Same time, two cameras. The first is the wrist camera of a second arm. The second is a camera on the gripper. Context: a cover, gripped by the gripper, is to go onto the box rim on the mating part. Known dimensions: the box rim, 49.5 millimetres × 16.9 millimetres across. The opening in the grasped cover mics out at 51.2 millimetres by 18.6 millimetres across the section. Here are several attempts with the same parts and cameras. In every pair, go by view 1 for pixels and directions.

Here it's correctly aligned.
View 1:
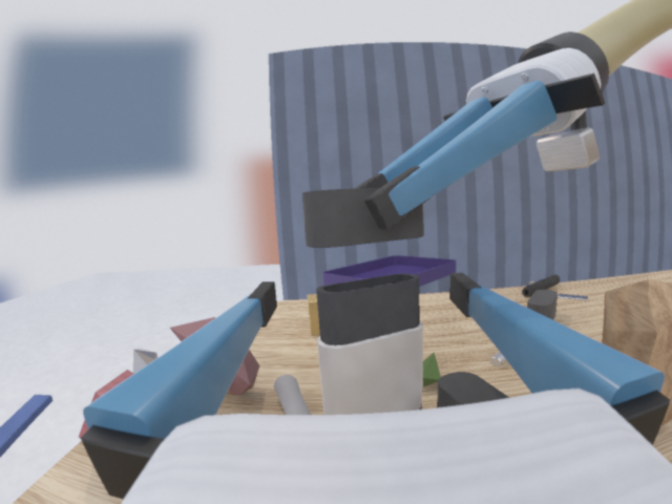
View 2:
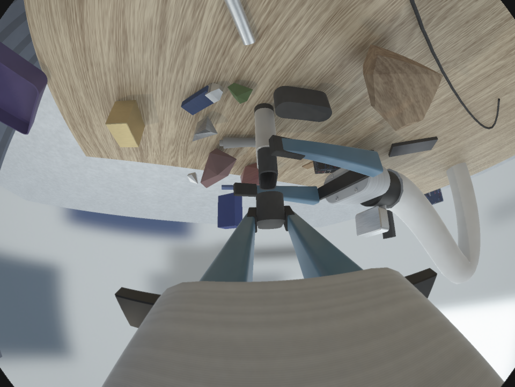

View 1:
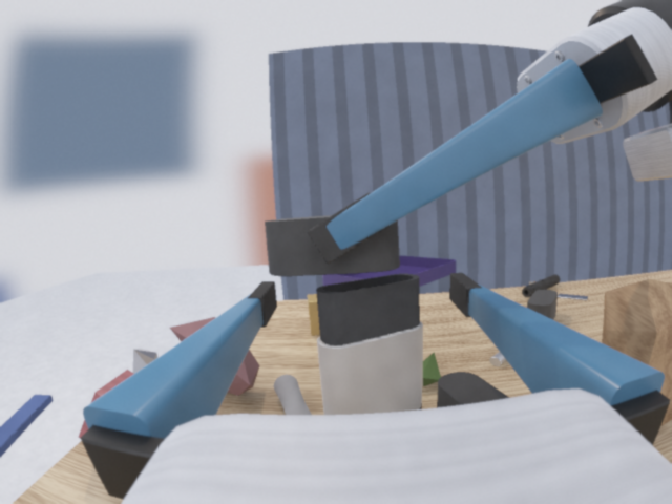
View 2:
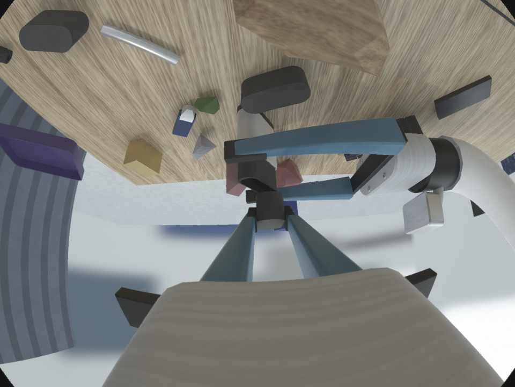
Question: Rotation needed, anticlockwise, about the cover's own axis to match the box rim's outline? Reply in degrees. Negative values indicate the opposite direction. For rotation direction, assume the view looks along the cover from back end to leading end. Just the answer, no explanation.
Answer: +28
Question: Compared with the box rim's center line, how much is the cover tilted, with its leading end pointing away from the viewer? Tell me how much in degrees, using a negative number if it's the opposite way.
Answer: 0
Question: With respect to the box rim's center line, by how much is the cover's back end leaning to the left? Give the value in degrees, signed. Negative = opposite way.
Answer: 0
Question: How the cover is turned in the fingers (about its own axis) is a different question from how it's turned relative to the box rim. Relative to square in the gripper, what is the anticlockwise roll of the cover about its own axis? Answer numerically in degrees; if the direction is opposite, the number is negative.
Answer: 0
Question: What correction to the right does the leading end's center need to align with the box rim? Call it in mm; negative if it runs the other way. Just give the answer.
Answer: +15.2
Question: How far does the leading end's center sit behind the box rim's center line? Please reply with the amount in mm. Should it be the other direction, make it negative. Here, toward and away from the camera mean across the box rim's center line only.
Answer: -7.6

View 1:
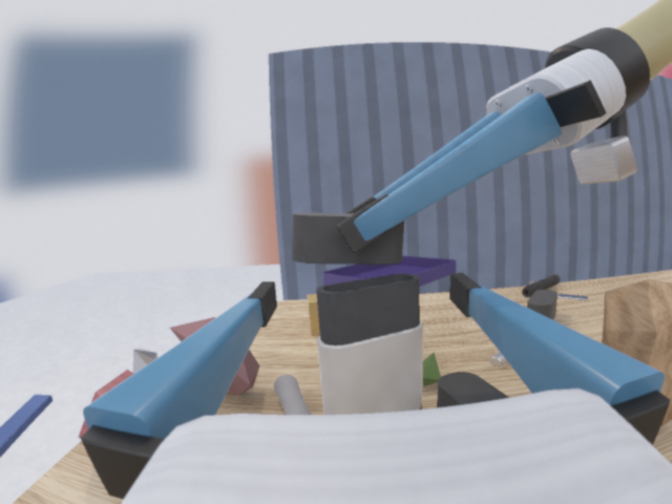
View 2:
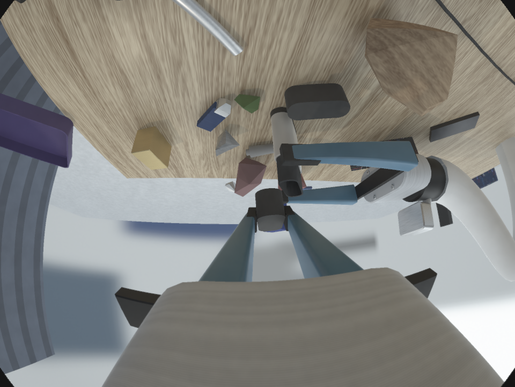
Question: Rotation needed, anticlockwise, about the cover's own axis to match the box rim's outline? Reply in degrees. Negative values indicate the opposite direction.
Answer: +17
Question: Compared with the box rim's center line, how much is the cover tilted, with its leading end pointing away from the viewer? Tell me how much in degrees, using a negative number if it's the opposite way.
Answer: +2
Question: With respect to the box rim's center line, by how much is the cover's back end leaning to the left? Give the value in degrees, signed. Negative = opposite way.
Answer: -6
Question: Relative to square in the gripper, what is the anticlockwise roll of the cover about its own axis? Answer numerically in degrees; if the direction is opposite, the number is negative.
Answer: 0
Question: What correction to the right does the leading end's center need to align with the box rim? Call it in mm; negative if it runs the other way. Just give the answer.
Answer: +10.0
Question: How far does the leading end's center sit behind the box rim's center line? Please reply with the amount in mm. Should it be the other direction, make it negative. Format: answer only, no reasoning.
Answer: +20.5

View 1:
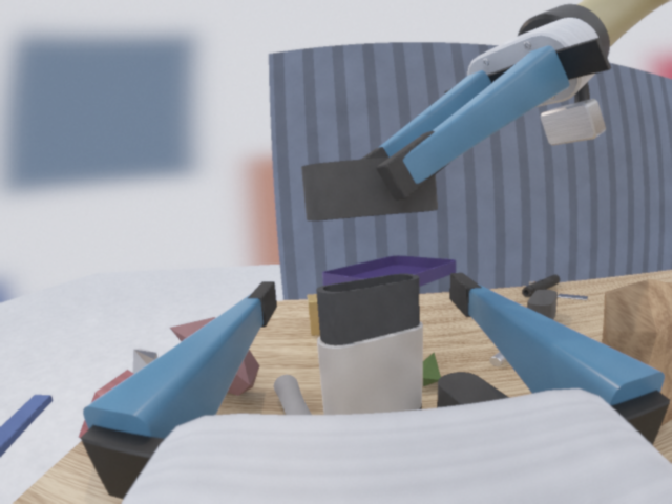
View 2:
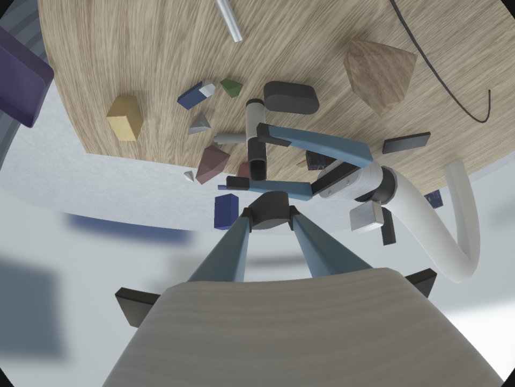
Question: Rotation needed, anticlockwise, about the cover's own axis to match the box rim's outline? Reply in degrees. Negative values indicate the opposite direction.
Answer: +23
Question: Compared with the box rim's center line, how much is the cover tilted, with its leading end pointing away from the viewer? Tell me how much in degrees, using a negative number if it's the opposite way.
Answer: +2
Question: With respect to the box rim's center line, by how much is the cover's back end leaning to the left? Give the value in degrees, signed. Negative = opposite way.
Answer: +1
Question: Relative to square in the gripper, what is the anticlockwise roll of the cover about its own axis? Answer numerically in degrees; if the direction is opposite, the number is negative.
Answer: -23
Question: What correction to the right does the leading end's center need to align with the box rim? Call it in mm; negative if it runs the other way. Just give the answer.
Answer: -2.8
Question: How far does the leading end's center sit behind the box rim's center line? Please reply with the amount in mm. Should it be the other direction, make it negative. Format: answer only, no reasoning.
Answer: -6.1

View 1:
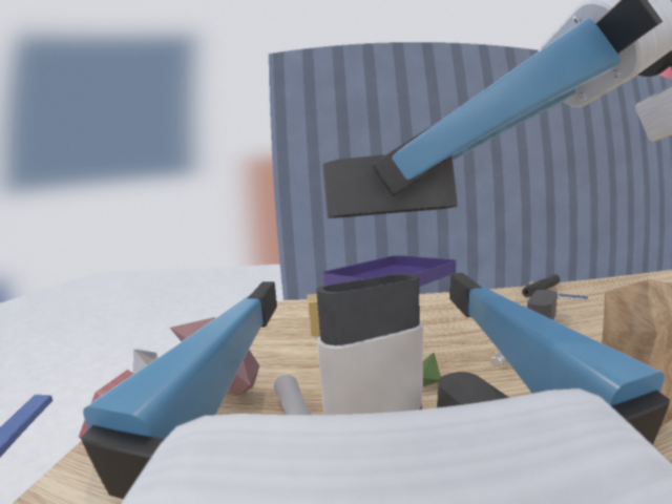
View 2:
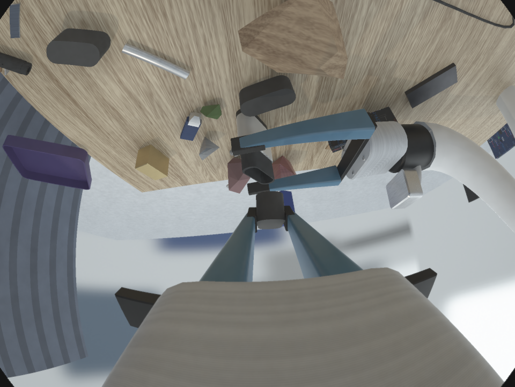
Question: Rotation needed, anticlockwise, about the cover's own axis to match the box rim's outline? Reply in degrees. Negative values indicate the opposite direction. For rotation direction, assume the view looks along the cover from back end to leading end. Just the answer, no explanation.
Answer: +28
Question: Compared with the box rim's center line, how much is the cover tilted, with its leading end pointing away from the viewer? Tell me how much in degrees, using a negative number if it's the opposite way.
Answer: -5
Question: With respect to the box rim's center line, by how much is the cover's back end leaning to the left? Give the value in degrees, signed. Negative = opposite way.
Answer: +2
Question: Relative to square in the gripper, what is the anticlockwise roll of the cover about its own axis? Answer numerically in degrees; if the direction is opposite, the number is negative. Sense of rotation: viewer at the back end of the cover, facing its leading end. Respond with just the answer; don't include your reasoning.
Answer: 0
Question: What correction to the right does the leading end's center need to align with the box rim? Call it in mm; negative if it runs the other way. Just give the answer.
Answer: -11.4
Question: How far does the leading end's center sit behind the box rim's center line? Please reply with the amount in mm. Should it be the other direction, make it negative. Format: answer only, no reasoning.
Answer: -4.9
